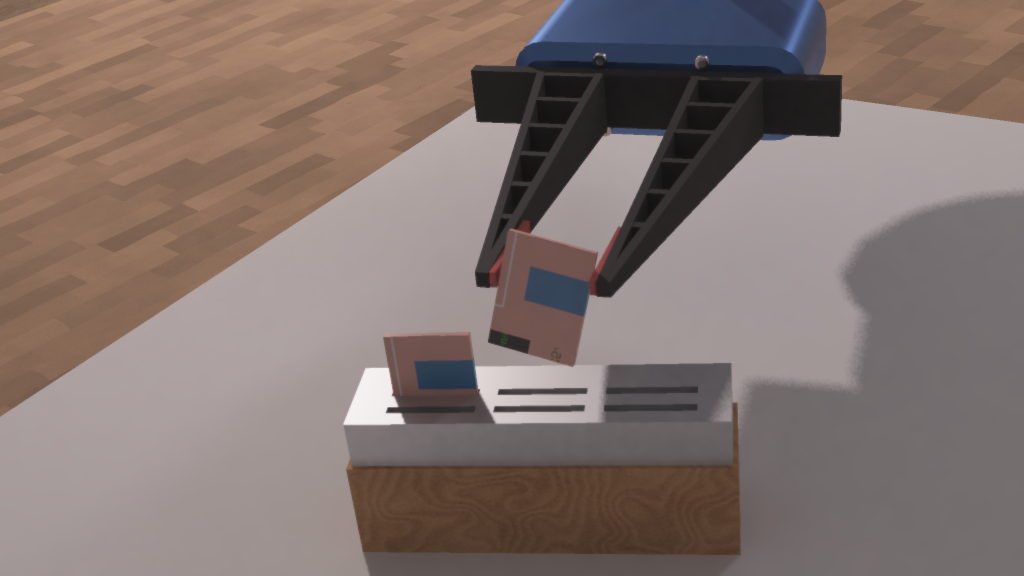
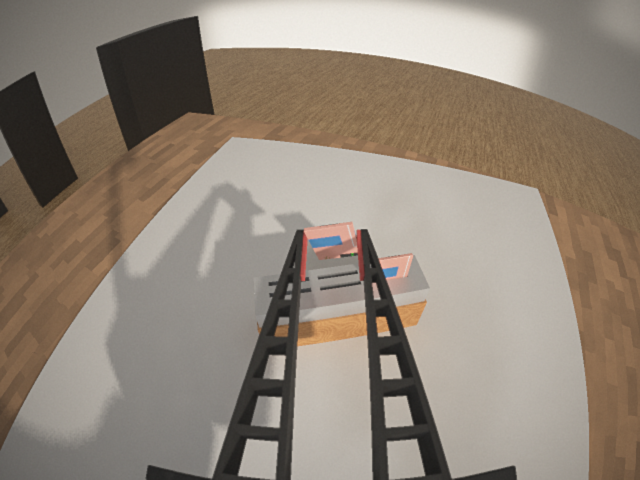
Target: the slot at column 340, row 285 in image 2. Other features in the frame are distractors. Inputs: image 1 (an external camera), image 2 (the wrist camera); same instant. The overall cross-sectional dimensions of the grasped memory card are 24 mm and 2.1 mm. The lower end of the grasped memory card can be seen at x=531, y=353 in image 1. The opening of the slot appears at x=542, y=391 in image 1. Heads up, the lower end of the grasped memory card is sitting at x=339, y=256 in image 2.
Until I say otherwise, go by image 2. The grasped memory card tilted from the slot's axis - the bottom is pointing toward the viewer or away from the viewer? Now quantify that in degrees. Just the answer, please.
14.7° away
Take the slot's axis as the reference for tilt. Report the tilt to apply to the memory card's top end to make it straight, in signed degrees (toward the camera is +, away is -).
-14.7°
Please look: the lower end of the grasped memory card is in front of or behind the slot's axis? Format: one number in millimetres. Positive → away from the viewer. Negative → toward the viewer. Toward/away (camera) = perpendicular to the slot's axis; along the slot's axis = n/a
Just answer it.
7.7
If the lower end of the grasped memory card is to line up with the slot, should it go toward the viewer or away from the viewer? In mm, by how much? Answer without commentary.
7.7 mm toward
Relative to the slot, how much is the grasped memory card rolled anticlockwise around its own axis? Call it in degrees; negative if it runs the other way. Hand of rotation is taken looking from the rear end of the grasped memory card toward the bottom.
-10.5
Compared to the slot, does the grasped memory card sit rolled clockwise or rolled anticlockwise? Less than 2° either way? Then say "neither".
Clockwise
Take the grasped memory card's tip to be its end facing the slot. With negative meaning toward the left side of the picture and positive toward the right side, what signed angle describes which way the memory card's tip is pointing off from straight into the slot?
+11.2°
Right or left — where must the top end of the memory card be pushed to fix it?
It must be pushed to the right.
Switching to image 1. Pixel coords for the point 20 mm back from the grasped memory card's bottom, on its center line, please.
x=544, y=284
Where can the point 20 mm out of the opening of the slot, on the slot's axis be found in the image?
x=535, y=330
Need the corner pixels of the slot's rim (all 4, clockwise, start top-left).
x=498, y=388, x=587, y=387, x=586, y=394, x=497, y=395
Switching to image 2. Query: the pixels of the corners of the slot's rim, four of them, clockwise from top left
x=319, y=286, x=360, y=280, x=361, y=284, x=320, y=290
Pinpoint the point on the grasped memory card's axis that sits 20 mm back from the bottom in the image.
x=332, y=238
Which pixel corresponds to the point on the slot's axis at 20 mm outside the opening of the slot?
x=341, y=263
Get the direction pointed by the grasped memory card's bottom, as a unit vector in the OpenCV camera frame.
[0.23, 0.49, 0.84]
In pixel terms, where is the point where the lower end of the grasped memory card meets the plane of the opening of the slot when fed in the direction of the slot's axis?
x=338, y=275
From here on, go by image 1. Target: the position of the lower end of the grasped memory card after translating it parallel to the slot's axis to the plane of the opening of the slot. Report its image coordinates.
x=537, y=407
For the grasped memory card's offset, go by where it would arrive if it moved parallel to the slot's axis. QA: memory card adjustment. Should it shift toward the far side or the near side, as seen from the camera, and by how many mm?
Far side, 7.6 mm
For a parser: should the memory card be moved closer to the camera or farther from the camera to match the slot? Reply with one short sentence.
It should be moved farther from the camera.
